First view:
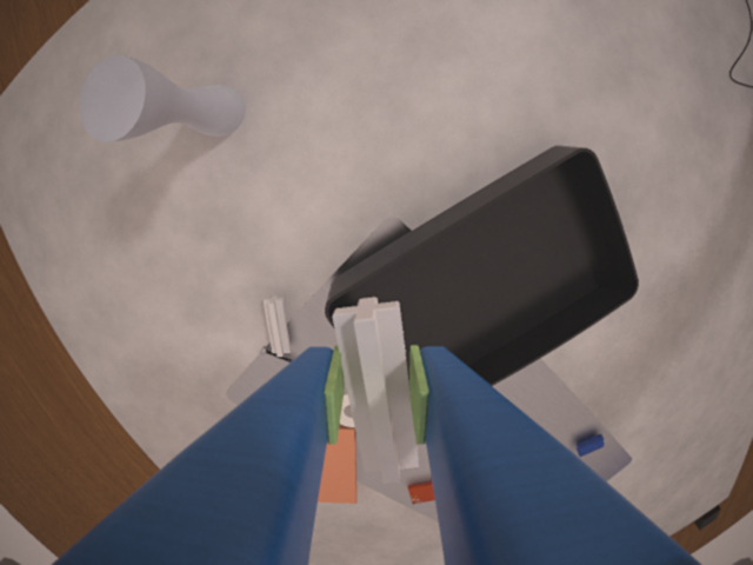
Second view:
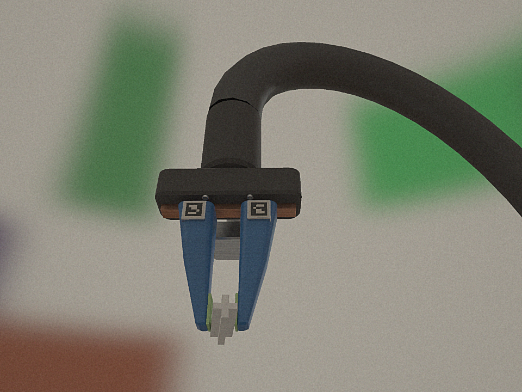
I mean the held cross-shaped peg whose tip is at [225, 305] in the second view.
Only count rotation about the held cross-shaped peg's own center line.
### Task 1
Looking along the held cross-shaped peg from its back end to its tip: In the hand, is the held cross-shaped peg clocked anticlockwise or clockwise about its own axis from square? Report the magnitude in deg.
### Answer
2° clockwise

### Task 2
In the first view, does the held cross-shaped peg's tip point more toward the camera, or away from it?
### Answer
away
